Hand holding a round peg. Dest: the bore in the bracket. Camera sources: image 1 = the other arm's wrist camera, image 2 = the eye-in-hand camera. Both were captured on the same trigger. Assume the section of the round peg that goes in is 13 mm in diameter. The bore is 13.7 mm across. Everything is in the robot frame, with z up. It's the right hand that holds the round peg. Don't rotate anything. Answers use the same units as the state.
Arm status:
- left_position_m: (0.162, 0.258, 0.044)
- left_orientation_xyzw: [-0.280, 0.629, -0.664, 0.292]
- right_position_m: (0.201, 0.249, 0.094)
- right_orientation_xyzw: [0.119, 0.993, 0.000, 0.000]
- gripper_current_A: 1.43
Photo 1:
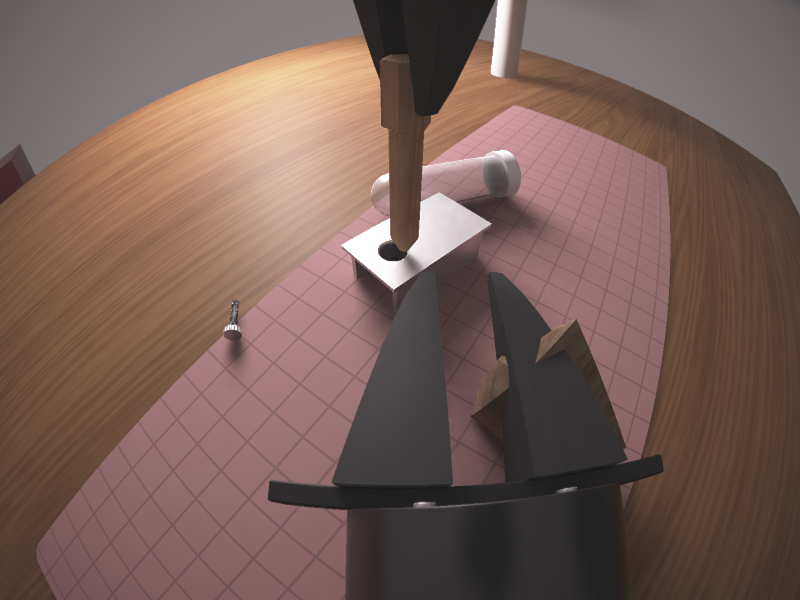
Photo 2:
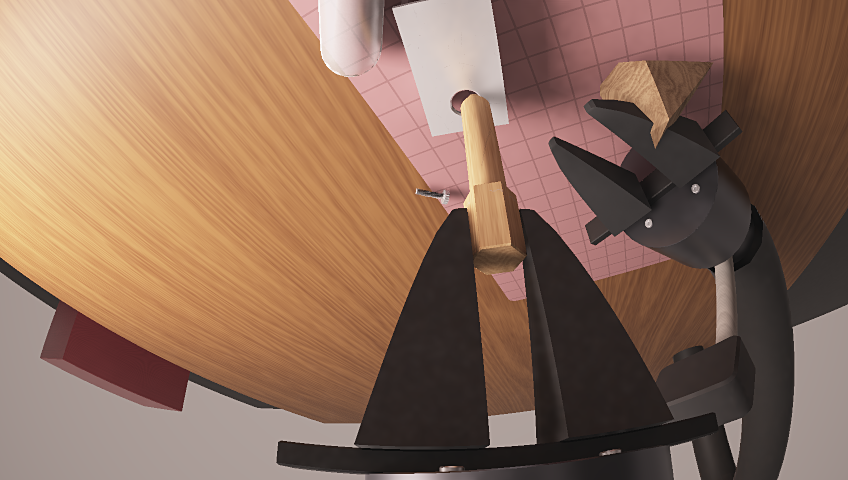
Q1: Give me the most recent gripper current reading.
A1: 1.43 A
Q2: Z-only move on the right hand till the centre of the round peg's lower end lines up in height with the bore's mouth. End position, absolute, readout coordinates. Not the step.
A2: (0.201, 0.249, 0.092)
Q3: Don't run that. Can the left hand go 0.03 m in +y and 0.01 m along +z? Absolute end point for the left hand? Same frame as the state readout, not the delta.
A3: (0.162, 0.288, 0.054)
